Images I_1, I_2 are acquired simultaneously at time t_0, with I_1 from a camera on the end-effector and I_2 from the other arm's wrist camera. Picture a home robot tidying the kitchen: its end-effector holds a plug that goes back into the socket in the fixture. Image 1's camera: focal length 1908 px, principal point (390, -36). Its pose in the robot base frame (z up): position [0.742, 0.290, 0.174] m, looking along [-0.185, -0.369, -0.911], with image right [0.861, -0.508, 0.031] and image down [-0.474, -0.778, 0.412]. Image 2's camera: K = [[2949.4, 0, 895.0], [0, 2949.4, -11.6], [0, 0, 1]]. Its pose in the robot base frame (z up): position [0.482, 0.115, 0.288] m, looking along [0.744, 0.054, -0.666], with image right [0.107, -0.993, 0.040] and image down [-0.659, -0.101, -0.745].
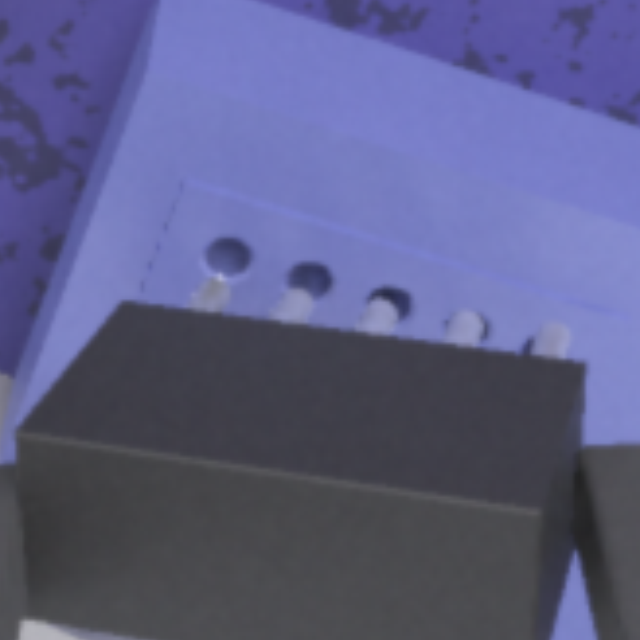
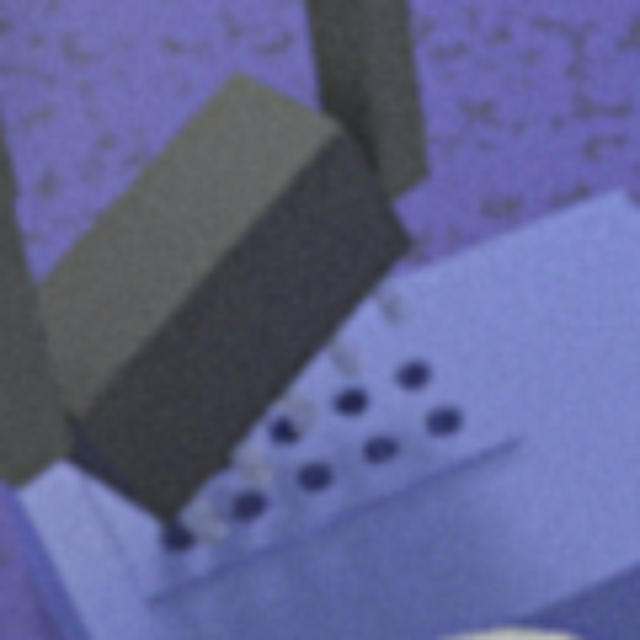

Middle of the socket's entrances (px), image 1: (372, 342)
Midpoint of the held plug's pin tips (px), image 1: (380, 353)
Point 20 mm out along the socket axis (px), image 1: (378, 479)
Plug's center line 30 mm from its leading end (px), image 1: (286, 536)
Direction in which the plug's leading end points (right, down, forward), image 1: [0.24, -0.28, 0.93]
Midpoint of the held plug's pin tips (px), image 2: (283, 406)
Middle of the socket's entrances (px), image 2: (300, 451)
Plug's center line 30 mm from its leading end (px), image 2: (176, 259)
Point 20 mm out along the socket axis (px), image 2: (283, 334)
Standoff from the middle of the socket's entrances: 5 mm
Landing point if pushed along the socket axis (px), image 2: (288, 437)
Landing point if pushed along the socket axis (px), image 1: (378, 319)
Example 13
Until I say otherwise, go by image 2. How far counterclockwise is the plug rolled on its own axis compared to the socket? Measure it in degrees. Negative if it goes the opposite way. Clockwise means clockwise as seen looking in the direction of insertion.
21.0
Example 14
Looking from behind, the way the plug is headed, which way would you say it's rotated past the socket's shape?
Counterclockwise.
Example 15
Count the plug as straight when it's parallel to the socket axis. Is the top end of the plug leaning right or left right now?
Left
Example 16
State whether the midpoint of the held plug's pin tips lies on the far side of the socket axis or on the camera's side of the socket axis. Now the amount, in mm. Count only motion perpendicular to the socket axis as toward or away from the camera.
Far side, 2 mm
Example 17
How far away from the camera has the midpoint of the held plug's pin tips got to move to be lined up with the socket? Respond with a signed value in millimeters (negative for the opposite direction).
-2
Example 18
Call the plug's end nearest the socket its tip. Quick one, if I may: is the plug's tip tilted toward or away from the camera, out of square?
Away
